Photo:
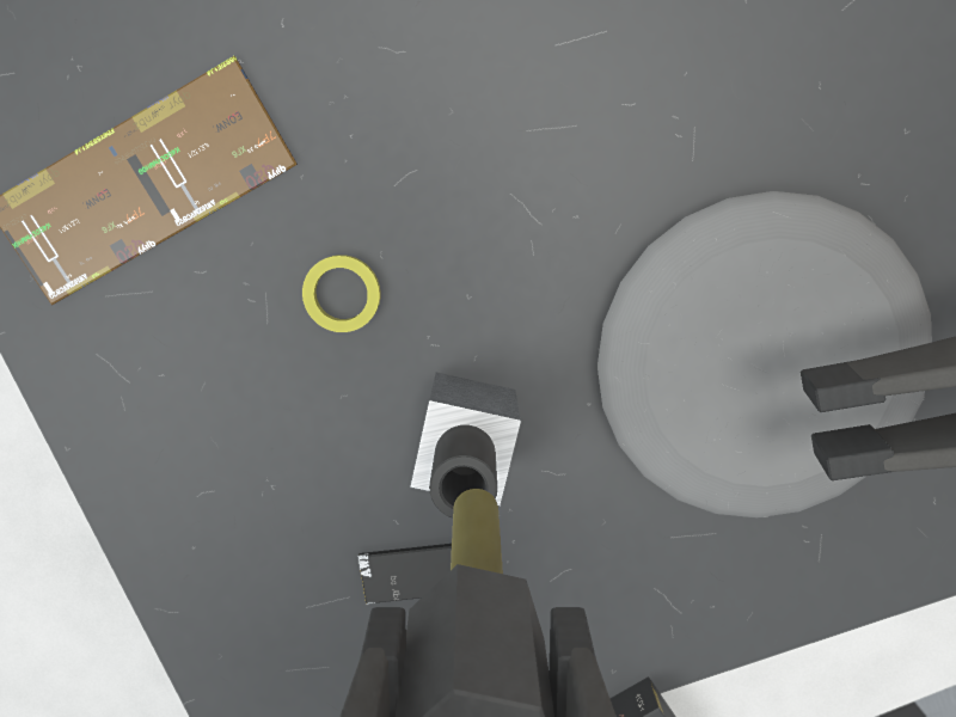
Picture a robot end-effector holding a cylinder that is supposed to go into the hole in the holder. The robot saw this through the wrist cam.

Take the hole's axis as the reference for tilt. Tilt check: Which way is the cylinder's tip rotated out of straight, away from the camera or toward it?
The tip is rotated 3° toward the camera.
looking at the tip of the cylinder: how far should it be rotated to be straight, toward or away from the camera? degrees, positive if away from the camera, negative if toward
+3°
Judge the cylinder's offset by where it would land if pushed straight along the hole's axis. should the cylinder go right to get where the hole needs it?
no
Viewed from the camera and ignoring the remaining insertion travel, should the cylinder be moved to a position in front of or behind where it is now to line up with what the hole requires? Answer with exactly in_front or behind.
behind
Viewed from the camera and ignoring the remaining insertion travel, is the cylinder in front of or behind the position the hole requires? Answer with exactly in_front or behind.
in_front
